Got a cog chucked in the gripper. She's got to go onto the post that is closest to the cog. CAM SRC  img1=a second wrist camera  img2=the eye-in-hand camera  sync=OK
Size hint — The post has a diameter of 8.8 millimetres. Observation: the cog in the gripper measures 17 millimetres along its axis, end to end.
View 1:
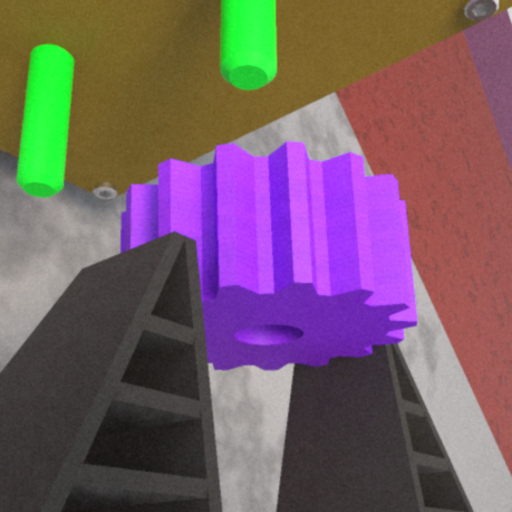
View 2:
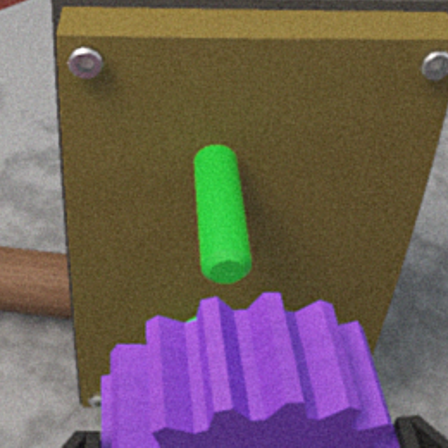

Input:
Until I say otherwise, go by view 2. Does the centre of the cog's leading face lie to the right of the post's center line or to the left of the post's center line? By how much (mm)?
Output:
0.0 mm

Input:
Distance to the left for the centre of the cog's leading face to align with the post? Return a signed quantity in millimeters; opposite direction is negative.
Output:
0.0

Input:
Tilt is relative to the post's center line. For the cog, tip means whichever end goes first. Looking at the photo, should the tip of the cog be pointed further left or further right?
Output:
It should be pointed further right.

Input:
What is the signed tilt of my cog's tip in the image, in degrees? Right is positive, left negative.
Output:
-2°

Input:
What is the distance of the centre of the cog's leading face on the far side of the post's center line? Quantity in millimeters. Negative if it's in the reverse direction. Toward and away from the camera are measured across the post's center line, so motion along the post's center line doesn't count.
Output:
-3.2
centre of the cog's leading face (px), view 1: (264, 216)
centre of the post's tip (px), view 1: (248, 77)
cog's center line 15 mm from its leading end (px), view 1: (268, 318)
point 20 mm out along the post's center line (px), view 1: (249, 192)
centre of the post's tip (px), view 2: (227, 272)
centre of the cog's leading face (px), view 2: (237, 379)
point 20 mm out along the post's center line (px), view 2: (236, 364)
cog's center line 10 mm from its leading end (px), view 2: (246, 435)
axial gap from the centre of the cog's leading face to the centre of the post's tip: 25.1 mm
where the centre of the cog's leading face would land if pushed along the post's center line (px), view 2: (225, 259)
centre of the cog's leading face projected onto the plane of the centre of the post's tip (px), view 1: (262, 67)

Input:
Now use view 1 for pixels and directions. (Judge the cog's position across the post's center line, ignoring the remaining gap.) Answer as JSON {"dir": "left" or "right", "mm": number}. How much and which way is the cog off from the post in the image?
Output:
{"dir": "right", "mm": 2.1}

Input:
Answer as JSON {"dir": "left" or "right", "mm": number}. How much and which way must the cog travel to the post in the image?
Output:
{"dir": "left", "mm": 2.1}

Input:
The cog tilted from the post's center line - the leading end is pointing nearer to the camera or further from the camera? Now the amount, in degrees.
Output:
nearer, 2 degrees

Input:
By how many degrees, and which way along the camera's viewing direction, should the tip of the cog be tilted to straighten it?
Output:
2° away from the camera

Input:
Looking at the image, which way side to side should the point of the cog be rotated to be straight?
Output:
Right

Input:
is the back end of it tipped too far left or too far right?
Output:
right

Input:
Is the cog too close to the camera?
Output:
Yes.

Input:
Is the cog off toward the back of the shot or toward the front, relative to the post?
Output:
Toward the front
